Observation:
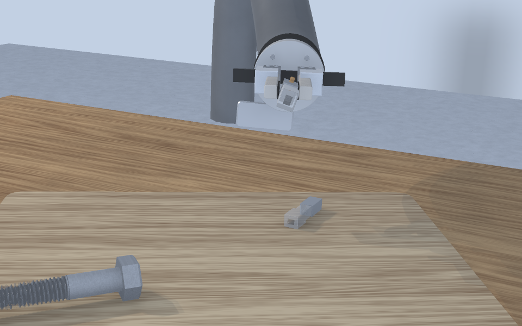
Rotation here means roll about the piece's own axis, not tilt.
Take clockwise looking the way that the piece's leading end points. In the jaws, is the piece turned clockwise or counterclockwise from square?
Counterclockwise
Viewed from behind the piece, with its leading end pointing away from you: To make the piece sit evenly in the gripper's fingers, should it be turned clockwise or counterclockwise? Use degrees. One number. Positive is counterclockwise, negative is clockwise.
-18
